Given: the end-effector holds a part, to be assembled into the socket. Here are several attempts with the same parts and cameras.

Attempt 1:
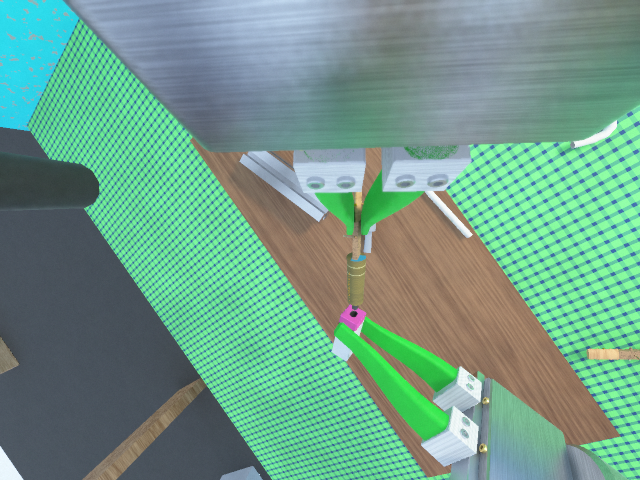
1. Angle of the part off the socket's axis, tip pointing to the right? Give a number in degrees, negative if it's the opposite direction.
11.3
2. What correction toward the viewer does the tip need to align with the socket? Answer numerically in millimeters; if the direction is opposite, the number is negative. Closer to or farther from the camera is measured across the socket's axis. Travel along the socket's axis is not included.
-6
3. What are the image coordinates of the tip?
[355, 307]

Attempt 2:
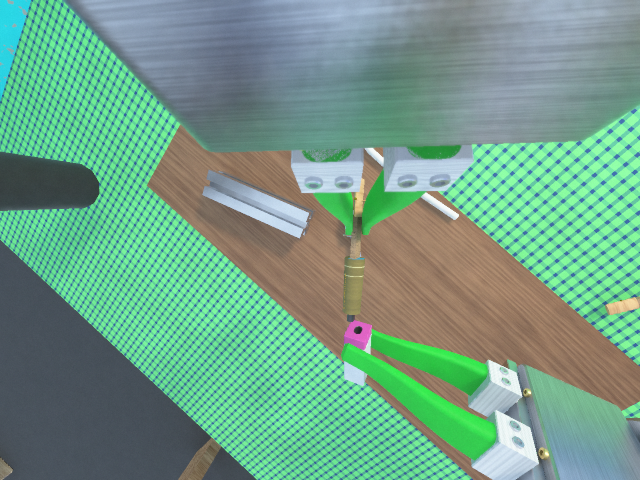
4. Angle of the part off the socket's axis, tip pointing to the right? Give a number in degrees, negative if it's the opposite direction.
-2.7
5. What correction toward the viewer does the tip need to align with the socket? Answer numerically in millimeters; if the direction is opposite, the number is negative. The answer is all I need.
-3
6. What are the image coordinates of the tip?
[350, 320]
